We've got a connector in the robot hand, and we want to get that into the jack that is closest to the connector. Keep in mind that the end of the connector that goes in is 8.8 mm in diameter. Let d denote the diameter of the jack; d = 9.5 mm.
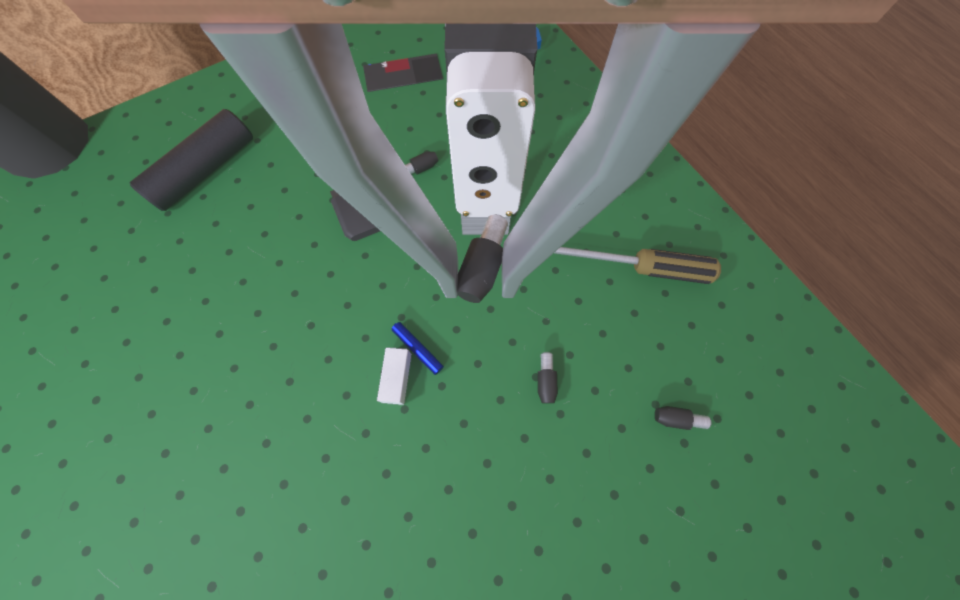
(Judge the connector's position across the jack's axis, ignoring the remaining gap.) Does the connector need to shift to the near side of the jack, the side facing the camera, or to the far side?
near

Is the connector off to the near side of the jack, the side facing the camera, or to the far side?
far

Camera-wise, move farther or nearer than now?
Nearer

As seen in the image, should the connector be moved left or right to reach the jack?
Left

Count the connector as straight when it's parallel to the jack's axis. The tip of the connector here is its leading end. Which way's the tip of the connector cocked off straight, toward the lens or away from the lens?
Away

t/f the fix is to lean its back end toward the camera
false

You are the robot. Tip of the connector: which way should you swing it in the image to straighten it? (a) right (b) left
b
